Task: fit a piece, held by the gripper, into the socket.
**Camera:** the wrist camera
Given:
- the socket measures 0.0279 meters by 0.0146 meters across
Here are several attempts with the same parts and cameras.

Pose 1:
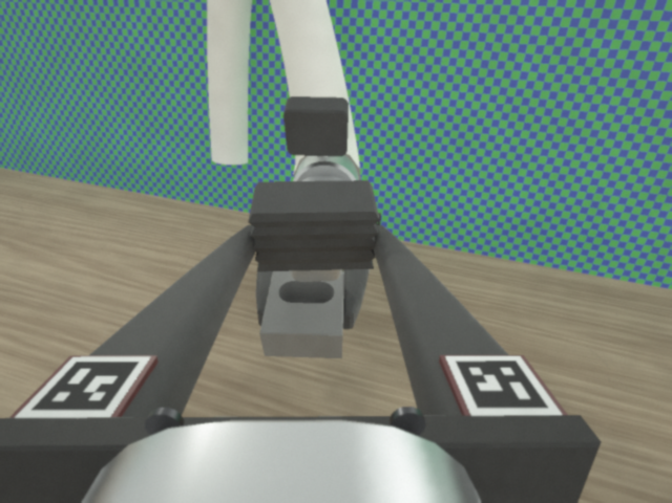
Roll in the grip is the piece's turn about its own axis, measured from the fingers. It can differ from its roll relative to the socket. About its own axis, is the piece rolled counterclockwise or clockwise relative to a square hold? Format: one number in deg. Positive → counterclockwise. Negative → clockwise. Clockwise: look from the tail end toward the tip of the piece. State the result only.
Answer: +2
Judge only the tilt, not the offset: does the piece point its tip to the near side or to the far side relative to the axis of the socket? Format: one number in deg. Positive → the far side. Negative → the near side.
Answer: 0
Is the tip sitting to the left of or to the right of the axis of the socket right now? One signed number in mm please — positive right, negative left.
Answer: +5.2
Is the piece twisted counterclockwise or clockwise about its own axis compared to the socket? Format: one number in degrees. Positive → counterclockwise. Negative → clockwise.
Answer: +5
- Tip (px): (316, 273)
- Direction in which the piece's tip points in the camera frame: [-0.02, 0.74, 0.67]
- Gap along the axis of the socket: 13.4 mm

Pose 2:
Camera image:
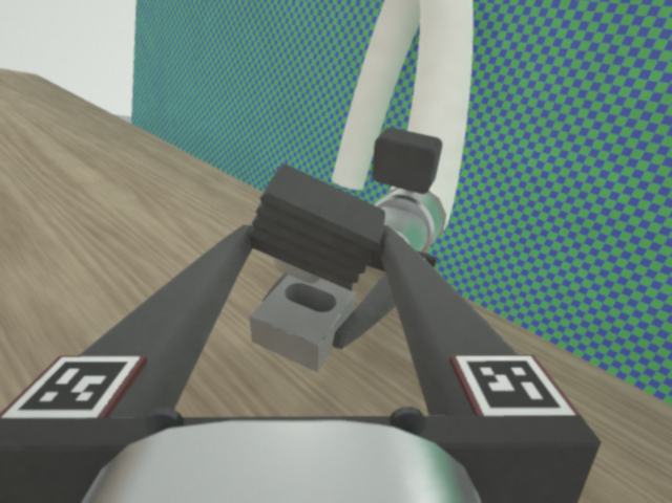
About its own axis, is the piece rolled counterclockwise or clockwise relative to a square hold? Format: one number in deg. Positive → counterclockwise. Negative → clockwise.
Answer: -13
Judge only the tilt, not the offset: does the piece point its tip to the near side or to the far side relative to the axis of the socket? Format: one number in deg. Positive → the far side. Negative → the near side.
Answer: +10
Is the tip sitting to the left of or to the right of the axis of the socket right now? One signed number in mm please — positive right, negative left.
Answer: -6.8
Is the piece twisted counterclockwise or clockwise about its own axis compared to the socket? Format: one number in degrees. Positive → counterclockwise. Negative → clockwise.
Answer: +16
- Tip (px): (296, 269)
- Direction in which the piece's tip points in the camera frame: [-0.37, 0.64, 0.68]
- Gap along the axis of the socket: 18.0 mm

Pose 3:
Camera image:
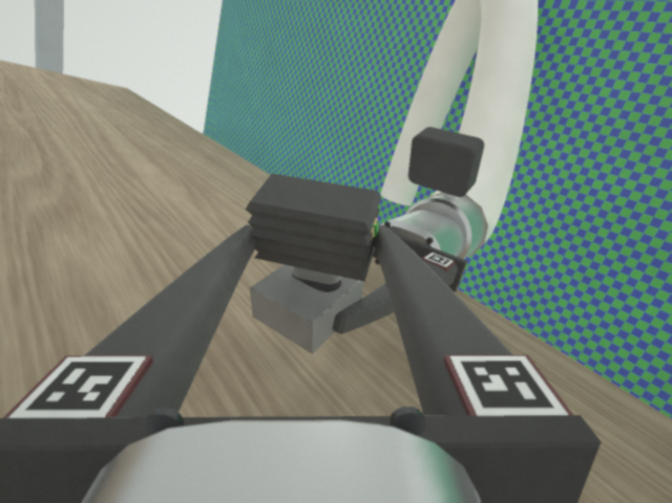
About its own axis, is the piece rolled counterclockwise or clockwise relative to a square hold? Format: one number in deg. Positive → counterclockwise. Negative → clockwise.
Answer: -16
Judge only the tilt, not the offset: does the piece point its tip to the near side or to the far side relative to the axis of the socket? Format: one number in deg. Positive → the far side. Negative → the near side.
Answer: +8
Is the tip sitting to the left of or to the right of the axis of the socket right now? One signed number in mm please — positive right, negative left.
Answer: +0.7
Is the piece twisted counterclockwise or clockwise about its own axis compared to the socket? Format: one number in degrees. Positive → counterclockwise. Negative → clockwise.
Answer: +21
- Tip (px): (316, 273)
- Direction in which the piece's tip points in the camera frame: [-0.02, 0.74, 0.67]
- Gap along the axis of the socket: 3.9 mm

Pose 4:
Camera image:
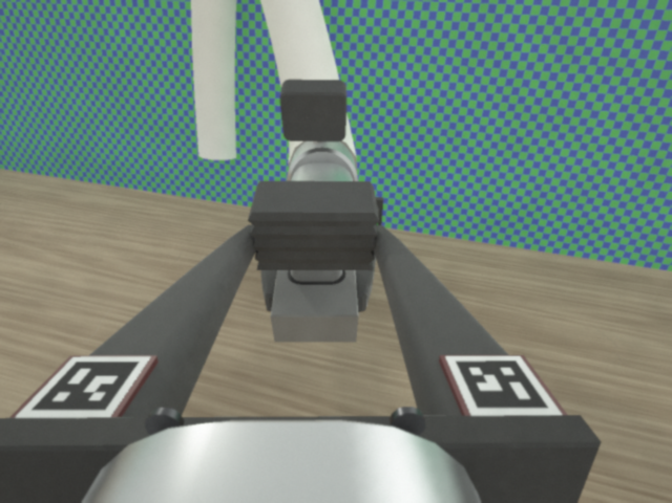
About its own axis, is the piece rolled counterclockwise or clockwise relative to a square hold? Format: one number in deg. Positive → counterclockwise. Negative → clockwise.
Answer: 0
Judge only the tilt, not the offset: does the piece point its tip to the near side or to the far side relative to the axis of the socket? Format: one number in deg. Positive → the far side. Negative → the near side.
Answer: 0
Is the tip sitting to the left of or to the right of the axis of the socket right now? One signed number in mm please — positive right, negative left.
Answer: 0.0
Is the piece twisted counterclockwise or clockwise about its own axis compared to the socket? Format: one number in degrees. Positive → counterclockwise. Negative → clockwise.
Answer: 0
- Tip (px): (316, 273)
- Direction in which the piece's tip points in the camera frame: [-0.02, 0.74, 0.67]
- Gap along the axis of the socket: 0.2 mm

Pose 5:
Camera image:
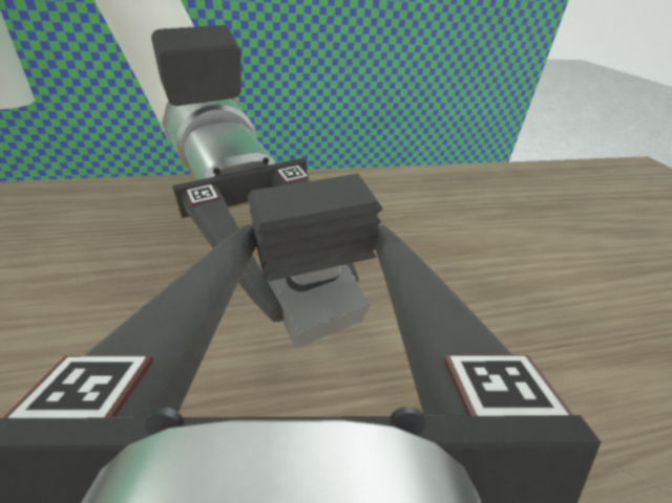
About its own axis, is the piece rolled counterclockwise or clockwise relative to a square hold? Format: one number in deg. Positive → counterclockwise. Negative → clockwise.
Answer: +18
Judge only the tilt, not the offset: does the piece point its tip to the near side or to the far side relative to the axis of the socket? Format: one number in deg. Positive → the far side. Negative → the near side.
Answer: -11
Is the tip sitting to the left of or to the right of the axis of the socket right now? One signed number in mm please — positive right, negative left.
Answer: +1.3
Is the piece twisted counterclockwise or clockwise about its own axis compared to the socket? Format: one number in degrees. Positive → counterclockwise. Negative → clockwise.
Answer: -9
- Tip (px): (316, 273)
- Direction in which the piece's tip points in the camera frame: [-0.02, 0.74, 0.67]
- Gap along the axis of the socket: 4.4 mm

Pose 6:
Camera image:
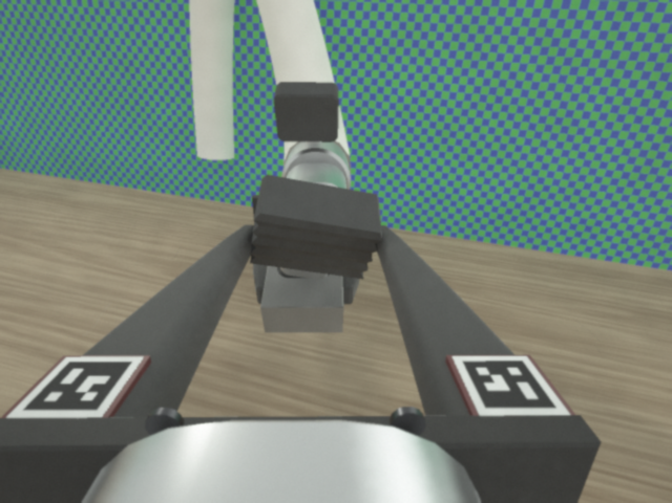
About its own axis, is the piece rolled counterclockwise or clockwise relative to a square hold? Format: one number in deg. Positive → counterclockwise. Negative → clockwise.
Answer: -1
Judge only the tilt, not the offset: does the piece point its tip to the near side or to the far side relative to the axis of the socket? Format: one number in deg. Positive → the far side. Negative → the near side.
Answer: +9
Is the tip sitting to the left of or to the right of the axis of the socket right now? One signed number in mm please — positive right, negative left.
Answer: -0.4
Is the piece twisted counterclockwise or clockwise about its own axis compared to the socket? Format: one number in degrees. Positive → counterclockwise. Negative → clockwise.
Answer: 0
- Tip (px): (304, 268)
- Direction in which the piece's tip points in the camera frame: [-0.23, 0.62, 0.75]
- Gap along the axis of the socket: 5.1 mm

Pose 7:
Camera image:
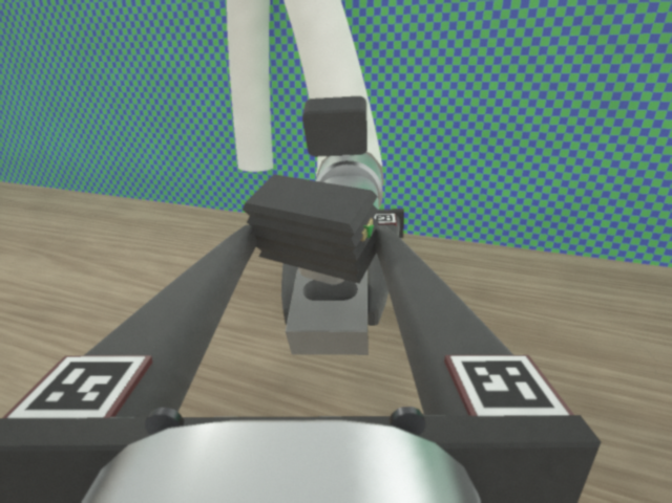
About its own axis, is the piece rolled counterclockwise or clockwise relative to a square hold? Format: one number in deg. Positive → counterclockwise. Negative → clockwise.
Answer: -26
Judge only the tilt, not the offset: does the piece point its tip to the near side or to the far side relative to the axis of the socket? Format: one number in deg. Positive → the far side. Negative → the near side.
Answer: 0
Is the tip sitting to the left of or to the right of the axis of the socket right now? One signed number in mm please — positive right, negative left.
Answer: -2.5
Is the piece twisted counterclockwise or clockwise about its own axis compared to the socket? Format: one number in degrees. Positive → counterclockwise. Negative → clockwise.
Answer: -22
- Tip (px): (322, 272)
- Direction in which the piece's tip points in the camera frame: [0.11, 0.73, 0.68]
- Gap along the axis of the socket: 13.8 mm

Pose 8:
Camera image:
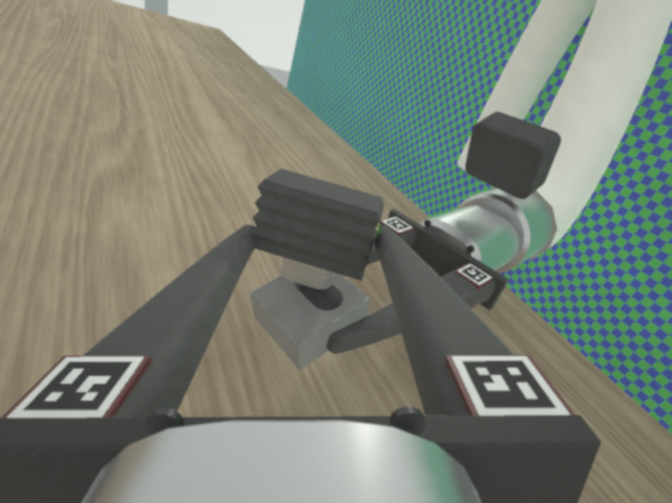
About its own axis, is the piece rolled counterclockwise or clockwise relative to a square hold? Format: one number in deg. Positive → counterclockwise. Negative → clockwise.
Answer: -11
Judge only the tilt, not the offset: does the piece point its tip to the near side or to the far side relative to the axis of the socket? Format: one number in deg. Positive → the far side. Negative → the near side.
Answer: -15
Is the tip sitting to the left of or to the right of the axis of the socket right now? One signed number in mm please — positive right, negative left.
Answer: -5.9
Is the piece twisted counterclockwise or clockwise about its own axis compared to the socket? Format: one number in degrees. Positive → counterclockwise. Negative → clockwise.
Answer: +37
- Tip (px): (304, 279)
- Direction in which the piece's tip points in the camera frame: [-0.23, 0.87, 0.43]
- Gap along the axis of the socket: 4.9 mm
